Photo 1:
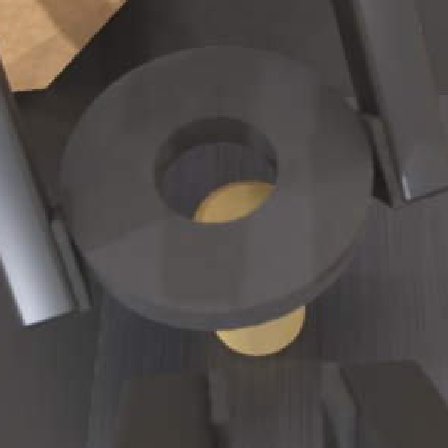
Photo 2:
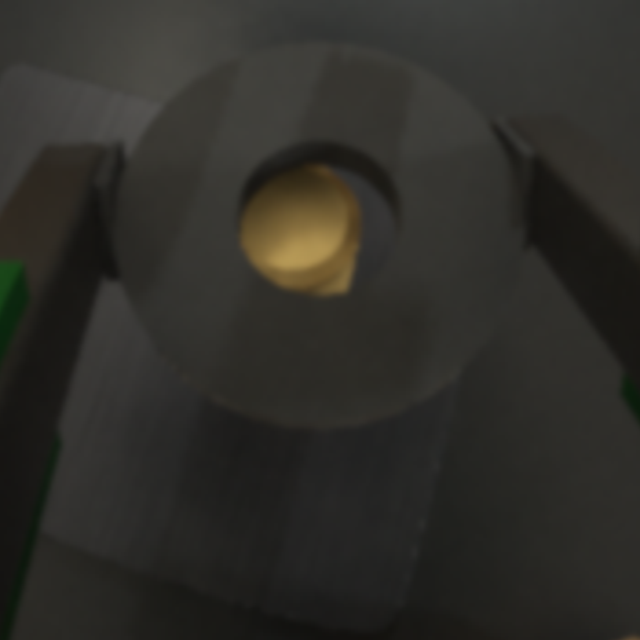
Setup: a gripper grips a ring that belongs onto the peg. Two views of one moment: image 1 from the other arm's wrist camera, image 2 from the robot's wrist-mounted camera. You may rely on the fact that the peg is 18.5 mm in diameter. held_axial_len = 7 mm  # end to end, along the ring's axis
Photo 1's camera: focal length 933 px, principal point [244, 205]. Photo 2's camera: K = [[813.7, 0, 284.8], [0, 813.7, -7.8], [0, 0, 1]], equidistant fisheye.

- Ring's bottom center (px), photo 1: [218, 192]
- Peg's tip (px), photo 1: [246, 222]
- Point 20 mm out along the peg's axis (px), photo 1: [238, 156]
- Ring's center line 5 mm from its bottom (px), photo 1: [216, 175]
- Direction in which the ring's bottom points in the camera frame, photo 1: [0.05, 0.50, 0.86]
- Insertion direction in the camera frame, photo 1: [0.06, 0.50, 0.87]
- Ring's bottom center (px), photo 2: [318, 236]
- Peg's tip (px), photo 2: [292, 216]
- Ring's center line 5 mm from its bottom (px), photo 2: [319, 221]
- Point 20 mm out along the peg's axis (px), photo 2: [293, 149]
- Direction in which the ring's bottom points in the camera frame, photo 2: [0.01, 0.61, 0.79]
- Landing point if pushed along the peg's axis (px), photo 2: [317, 247]
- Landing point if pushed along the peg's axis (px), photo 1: [221, 205]
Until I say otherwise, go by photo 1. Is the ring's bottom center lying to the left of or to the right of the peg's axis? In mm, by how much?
3.7 mm left
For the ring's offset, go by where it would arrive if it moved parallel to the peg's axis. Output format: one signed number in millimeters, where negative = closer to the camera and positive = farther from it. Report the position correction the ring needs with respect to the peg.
-4.0
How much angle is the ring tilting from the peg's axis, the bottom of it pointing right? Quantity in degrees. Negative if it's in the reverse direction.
-1
